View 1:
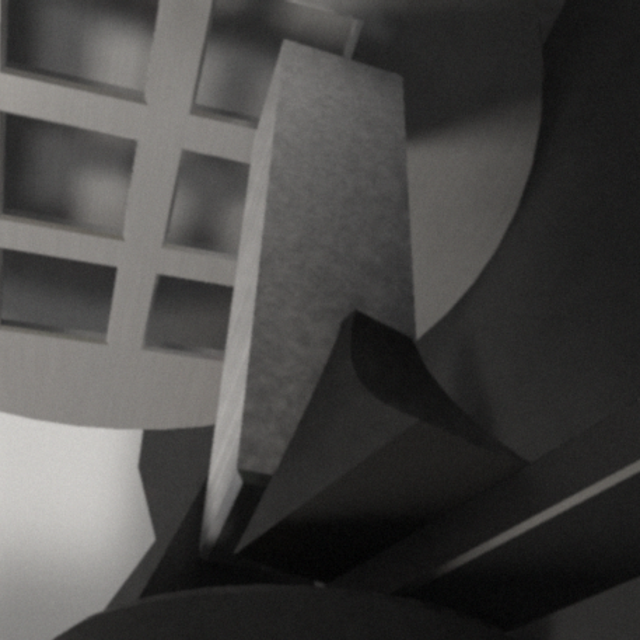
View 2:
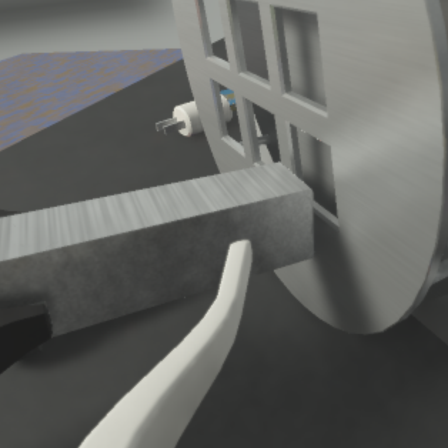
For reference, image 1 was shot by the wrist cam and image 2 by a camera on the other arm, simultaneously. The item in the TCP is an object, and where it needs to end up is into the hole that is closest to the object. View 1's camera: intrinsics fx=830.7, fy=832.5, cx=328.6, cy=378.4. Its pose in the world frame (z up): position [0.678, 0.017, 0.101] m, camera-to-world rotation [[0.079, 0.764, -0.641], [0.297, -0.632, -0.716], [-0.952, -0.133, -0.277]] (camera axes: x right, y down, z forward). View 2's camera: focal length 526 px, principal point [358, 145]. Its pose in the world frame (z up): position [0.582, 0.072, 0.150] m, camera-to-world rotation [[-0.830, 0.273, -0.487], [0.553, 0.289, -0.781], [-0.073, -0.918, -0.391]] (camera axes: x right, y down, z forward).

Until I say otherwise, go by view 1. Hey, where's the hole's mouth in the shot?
[273, 68]

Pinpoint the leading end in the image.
[325, 106]

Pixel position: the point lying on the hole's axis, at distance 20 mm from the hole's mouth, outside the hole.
[276, 120]

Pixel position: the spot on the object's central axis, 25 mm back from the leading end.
[321, 178]

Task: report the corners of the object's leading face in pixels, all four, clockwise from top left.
[288, 42], [394, 75], [358, 162], [260, 134]

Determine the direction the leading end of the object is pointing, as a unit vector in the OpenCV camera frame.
[0.02, -0.78, 0.62]

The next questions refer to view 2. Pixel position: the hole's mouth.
[311, 174]

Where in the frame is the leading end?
[298, 207]

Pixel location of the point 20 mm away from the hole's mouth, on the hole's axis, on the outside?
[257, 193]

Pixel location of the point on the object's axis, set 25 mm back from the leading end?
[228, 225]

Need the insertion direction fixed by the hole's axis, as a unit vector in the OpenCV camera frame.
[0.83, -0.27, 0.49]

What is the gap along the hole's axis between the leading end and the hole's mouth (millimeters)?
4.9

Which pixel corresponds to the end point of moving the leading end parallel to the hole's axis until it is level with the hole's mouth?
[310, 203]

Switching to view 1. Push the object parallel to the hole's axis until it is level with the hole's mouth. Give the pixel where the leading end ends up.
[323, 94]

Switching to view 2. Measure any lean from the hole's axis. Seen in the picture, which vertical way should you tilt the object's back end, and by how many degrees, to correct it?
Down, 6°

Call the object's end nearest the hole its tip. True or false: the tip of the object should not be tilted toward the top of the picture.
False

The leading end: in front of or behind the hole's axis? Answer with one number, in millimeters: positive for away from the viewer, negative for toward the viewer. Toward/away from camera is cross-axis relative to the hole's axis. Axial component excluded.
+8.9

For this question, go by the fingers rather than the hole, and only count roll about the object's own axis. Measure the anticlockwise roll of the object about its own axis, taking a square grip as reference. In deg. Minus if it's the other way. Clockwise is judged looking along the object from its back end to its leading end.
+17

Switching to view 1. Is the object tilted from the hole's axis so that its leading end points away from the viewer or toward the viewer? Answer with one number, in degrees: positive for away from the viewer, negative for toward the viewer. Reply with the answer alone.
-1

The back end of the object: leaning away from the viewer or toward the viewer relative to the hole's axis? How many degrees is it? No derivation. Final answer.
1° away
